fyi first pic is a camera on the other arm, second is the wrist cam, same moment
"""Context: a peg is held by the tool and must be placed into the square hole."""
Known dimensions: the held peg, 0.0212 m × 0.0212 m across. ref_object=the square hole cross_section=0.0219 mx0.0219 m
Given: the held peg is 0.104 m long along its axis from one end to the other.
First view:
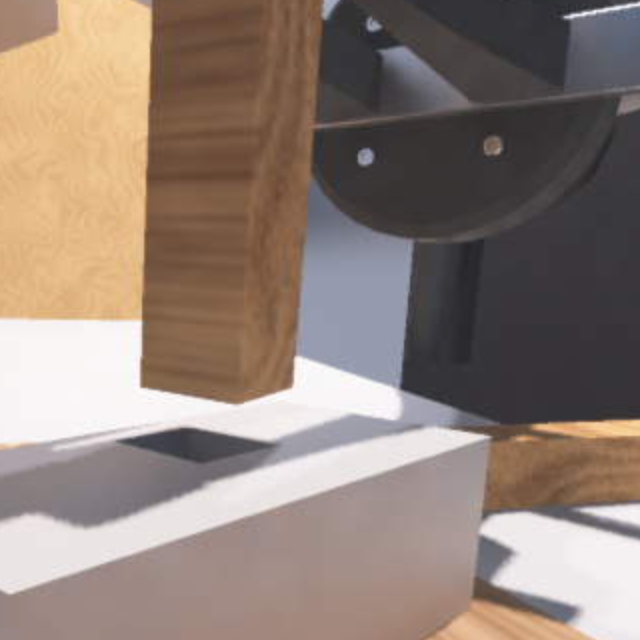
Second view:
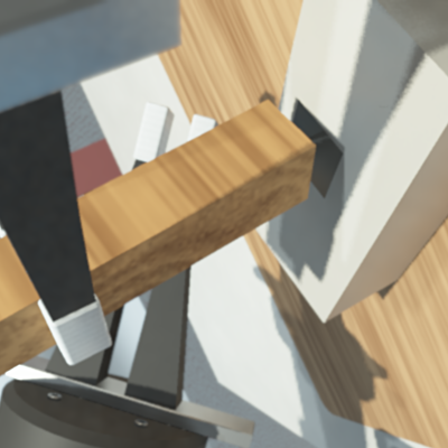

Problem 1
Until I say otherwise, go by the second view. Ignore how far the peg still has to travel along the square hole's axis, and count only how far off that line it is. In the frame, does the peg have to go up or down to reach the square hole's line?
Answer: It has to go down in the frame.
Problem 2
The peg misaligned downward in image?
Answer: No
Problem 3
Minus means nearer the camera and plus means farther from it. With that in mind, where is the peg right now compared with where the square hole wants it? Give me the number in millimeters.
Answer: -5.2 mm
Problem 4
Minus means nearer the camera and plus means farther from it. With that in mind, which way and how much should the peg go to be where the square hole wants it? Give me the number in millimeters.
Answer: +5.2 mm
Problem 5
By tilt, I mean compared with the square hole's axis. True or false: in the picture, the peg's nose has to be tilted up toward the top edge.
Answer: False
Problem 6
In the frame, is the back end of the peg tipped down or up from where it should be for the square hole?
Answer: down
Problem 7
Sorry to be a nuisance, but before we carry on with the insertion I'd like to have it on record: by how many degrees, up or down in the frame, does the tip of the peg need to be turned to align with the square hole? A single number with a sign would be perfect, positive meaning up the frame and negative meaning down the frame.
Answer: -3°
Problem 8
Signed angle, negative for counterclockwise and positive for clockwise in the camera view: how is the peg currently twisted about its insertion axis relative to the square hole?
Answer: -8°
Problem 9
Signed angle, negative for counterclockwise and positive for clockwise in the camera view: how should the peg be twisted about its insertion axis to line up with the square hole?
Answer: 8°
